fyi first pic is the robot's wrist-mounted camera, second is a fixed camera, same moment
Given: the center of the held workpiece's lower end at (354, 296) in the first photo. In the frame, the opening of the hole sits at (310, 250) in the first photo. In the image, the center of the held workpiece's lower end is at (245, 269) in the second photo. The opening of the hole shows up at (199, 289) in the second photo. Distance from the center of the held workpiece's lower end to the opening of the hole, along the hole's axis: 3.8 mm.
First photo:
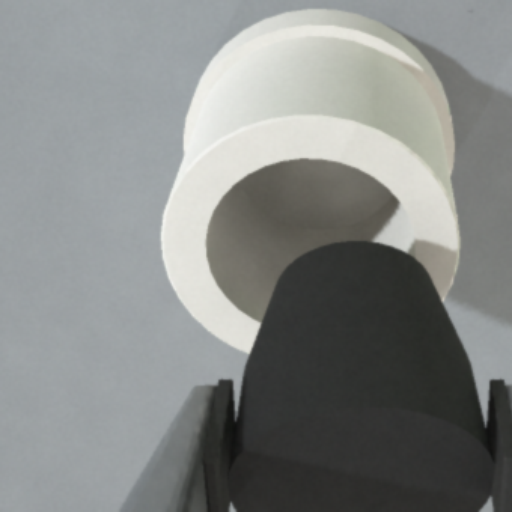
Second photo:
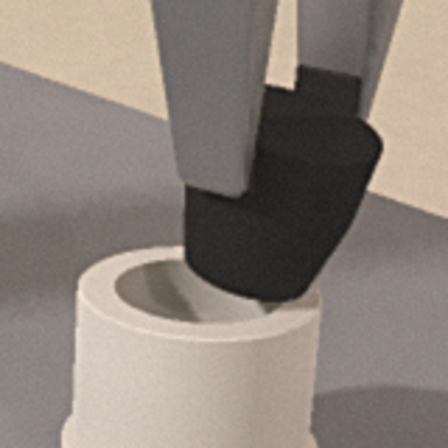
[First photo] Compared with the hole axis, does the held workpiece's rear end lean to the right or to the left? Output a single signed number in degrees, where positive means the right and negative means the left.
+3
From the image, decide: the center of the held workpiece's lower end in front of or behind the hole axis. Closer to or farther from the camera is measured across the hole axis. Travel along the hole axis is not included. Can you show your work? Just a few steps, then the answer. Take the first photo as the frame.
The first photo: leading end at (354, 296), hole at (310, 250)
The second photo: leading end at (245, 269), hole at (199, 289)
Let g be the gap along the axis, d the offset away from the first photo's camera, and s the offset to the right in the first photo
s ≈ 6.9 mm
In the first photo it looks 6.3 mm out along the axis: 0.56 g + 0.83 d - 0.04 s = 6.3
In the second photo it looks 4.4 mm out along the axis: 0.93 g - 0.22 d + 0.31 s = 4.4
Solving: g = 3.7 mm, d = 5.4 mm
Answer: Behind
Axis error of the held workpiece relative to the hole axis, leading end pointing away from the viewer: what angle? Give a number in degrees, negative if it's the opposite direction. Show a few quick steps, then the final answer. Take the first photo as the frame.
If it were straight, the held workpiece would be seen about 37° from end-on
It's seen about 49° from end-on
Its rear end leans 49 - 37 = 12° away from the viewer, so its leading end points toward the viewer
Answer: -12
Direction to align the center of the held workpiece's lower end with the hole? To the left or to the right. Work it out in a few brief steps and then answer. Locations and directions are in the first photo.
Leading end at (354, 296), hole at (310, 250)
Gap along the axis ≈ 3.8 mm
Pushed straight in, it lands at (354, 281)
Its miss has a component of 45.0 px to the right
Scale that way ≈ 6.57 px/mm
Offset = 45.0 / 6.57 = 6.8 mm
Answer: Left
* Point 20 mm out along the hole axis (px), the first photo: (303, 336)
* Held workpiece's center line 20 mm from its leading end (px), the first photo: (359, 413)
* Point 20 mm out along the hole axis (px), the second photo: (205, 188)
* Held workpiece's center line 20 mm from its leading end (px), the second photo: (276, 173)
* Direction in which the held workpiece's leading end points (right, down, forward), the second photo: [-0.21, 0.86, 0.46]
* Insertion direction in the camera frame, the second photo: [-0.02, 0.93, 0.36]
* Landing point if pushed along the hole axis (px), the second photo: (244, 287)
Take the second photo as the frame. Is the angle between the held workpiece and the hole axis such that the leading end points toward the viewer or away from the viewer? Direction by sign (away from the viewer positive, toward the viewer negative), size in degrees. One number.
+5
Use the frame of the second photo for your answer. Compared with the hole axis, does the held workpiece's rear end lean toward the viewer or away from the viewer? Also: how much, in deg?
5° toward
